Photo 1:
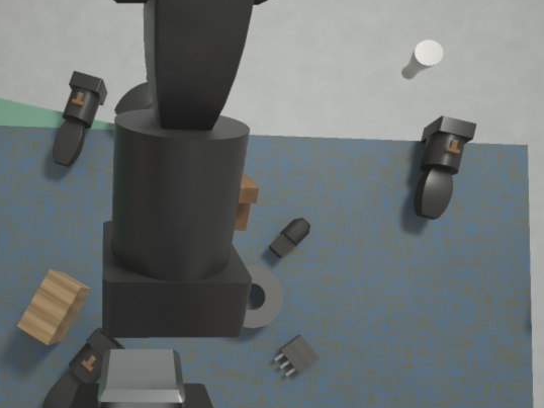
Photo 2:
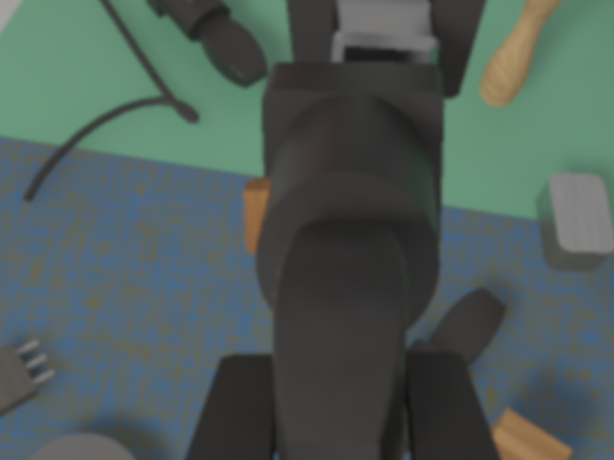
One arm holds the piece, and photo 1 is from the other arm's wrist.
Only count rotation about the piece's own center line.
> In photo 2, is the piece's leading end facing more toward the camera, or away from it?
away
